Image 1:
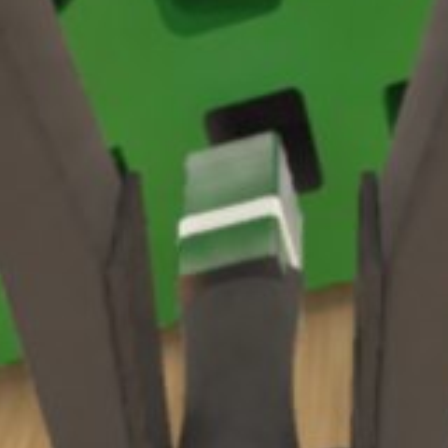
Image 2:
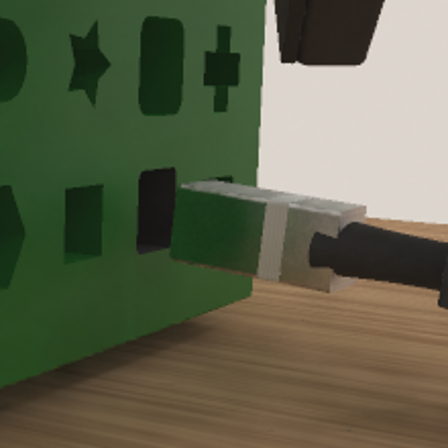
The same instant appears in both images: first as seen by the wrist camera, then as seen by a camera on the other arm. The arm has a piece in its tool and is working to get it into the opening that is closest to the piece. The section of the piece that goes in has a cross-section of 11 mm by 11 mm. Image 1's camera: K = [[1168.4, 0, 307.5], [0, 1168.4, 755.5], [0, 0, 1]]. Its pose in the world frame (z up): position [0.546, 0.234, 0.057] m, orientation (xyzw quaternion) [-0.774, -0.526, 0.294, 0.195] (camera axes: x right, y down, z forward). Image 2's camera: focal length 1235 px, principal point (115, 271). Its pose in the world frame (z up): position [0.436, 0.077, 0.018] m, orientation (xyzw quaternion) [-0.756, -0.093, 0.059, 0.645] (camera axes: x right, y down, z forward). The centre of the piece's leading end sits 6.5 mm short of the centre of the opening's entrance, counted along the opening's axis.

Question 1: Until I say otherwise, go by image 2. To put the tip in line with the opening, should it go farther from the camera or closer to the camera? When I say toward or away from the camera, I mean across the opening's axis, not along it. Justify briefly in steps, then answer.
Image 2: tip at (189, 219), opening at (157, 210)
Image 1: tip at (244, 186), opening at (264, 151)
Let g be the gap along the axis, d the offset away from image 2's camera, and s the offset downward in image 2
s ≈ 0.8 mm
In image 2 it looks 4.7 mm out along the axis: 0.89 g + 0.45 d = 4.7
In image 1 it looks -2.1 mm across the axis (right is positive): 0.98 d + 0.21 s = -2.1
Solving: g = 6.5 mm, d = -2.3 mm
So: farther
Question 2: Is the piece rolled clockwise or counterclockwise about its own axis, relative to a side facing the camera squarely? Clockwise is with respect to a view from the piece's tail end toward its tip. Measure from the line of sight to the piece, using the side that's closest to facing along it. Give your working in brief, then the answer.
Across its tip, its midline runs from (185, 254) to (193, 182)
Square to the camera, that would run from (182, 255) to (196, 183)
So it's rolled about 9° counterclockwise
So: counterclockwise
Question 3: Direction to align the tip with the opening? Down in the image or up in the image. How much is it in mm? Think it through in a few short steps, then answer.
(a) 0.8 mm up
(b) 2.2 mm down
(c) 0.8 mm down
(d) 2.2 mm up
Tip at (189, 219), opening at (157, 210)
Gap along the axis ≈ 6.5 mm
Pushed straight in, it lands at (149, 215)
Its miss has a component of 5.8 px down in the image
Scale that way ≈ 6.87 px/mm
Offset = 5.8 / 6.87 = 0.8 mm
So: a
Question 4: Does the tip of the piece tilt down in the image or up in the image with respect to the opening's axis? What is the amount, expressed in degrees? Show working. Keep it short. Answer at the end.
Tip at (189, 219)
30 mm back along its center line: (393, 257)
If it were straight, that would be at (396, 238)
The difference has a component of 19.1 px down in the image
At about 7.64 px/mm, that's 19.1 / 7.64 = 2.5 mm
Its tail end leans asin(2.5 / 30) = 5° that way, so its tip points up in the image
So: 5 deg up
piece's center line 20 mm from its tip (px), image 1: (241, 290)
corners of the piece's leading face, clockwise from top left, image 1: (186, 154), (275, 131), (299, 216), (215, 237)
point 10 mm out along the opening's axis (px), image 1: (262, 191)
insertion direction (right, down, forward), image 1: [0.00, -0.78, 0.63]
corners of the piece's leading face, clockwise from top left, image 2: (177, 185), (209, 180), (200, 251), (168, 259)
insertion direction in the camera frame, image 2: [-0.87, -0.10, 0.47]
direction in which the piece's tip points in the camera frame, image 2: [-0.87, -0.19, 0.46]
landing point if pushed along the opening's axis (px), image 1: (246, 161)
